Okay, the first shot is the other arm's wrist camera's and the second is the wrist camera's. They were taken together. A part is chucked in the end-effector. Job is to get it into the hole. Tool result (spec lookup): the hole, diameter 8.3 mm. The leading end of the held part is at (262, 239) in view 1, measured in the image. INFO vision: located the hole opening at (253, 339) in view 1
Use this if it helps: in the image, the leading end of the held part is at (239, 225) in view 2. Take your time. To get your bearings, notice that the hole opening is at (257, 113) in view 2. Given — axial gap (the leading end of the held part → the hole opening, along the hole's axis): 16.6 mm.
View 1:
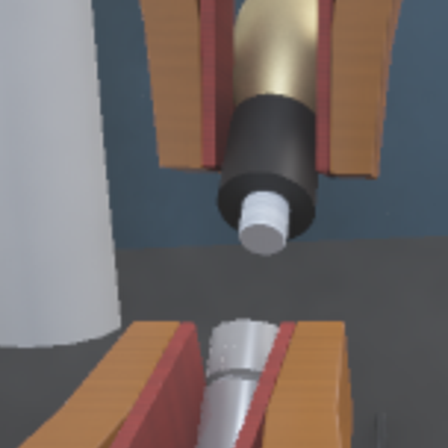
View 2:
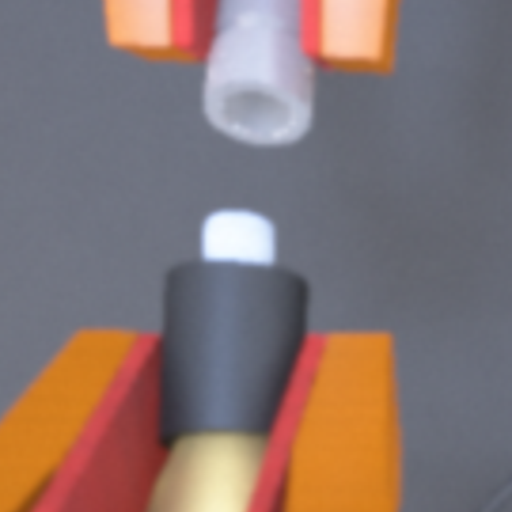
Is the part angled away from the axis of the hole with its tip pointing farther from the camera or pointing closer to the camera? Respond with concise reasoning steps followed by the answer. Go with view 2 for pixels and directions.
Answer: If it were straight, the part would be seen about 59° from end-on
It's seen about 68° from end-on
Its back end leans 68 - 59 = 9° farther from the camera, so its tip points closer to the camera
Answer: Closer
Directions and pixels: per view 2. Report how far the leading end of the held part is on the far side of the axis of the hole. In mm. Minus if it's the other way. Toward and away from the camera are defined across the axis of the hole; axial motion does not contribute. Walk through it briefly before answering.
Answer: View 2: tip at (239, 225), hole at (257, 113)
View 1: tip at (262, 239), hole at (253, 339)
Let g be the gap along the axis, d the offset away from view 2's camera, and s the offset to the right in view 2
s ≈ -0.5 mm
In view 2 it looks 12.4 mm out along the axis: 0.81 g + 0.58 d = 12.4
In view 1 it looks 15.7 mm out along the axis: 0.89 g - 0.4 d - 0.22 s = 15.7
Solving: g = 16.7 mm, d = -1.9 mm
Answer: -1.9
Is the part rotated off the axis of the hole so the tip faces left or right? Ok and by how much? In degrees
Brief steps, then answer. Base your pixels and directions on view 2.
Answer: Tip at (239, 225)
30 mm back along its center line: (230, 487)
If it were straight, that would be at (210, 474)
The difference has a component of 21.1 px right
At about 9.88 px/mm, that's 21.1 / 9.88 = 2.1 mm
Its back end leans asin(2.1 / 30) = 4° that way, so its tip points left
Answer: Left, 4°
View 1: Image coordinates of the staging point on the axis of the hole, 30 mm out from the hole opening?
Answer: (272, 177)
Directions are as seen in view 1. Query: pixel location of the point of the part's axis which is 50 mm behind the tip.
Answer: (288, 40)
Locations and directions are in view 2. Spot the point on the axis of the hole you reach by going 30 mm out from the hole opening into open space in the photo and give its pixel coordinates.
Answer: (231, 339)
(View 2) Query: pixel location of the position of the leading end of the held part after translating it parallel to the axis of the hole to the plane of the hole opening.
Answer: (254, 103)
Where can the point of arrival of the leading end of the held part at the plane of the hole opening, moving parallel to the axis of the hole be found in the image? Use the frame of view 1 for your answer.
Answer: (251, 333)
